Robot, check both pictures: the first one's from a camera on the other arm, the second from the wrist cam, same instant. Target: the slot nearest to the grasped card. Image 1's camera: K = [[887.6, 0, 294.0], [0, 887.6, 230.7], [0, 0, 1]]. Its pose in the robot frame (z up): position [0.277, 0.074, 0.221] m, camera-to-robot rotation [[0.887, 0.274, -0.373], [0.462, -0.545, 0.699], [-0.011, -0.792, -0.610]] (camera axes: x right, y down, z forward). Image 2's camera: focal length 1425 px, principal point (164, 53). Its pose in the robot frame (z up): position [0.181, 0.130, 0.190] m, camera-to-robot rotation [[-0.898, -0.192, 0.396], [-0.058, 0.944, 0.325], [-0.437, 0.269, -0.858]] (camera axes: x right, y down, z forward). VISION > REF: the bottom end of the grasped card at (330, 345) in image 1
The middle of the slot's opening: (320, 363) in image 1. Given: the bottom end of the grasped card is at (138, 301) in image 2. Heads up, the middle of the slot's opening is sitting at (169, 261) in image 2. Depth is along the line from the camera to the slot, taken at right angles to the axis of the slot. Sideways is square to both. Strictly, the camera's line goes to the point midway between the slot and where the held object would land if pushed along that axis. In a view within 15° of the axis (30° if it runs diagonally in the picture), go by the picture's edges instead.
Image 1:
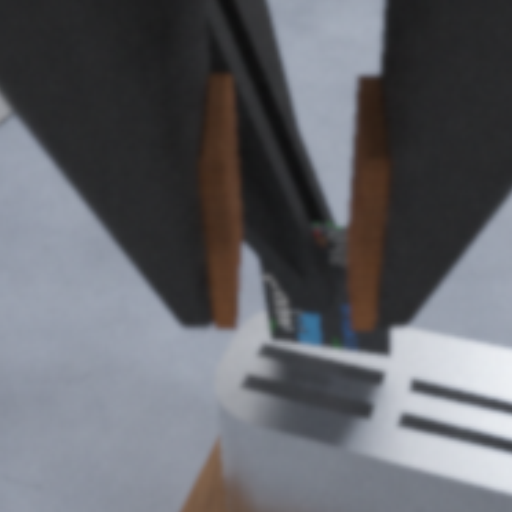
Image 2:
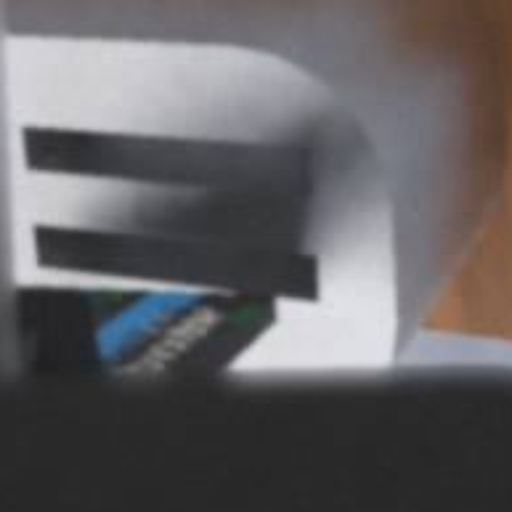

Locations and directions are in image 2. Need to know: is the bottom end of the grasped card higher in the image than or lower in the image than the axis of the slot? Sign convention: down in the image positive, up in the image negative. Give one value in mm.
0.6

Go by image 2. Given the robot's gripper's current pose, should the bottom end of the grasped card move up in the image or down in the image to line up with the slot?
up

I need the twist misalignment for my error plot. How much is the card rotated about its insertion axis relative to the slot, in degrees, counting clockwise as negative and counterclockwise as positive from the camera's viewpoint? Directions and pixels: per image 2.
4°

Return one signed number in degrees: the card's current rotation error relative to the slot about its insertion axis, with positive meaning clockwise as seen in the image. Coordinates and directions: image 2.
-4

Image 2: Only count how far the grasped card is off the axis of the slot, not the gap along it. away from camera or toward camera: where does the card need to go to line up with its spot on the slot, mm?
toward camera, 2.5 mm

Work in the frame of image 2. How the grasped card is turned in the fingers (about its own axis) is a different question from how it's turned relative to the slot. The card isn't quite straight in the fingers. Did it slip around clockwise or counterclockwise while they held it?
It slipped around counterclockwise, 8 degrees.

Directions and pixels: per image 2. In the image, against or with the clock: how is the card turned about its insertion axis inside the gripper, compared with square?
against the clock

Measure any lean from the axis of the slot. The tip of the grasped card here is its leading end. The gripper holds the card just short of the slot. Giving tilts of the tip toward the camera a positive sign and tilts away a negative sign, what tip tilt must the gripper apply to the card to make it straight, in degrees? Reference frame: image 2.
+6°

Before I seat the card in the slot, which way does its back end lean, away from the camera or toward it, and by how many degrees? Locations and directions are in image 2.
Toward the camera, by 6 degrees.

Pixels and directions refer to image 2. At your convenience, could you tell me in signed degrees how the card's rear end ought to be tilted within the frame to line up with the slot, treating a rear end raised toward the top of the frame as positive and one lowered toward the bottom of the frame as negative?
-4°

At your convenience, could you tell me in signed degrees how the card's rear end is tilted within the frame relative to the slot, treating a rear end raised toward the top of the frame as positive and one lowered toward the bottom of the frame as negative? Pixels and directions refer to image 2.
+4°

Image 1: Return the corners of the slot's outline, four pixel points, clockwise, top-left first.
(262, 342), (387, 371), (382, 386), (255, 356)

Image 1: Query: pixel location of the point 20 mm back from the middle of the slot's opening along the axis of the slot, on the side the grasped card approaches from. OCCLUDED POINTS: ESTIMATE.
(321, 287)

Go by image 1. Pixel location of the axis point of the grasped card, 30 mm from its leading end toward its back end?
(322, 235)

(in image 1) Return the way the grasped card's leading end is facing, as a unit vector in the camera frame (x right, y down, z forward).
[0.08, 0.72, 0.69]

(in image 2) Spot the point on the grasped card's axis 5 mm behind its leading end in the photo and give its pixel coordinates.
(111, 320)

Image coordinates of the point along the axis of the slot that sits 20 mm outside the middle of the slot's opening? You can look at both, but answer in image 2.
(46, 374)

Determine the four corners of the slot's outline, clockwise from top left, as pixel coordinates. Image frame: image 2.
(32, 223), (317, 255), (320, 303), (37, 267)

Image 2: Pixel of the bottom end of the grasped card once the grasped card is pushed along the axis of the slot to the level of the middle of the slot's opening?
(157, 283)

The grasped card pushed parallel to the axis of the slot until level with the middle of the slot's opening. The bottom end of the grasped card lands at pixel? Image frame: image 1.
(330, 357)

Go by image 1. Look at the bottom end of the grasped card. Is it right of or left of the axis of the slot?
right

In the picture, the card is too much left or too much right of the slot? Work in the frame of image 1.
Too much right

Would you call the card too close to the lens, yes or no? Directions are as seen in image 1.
No
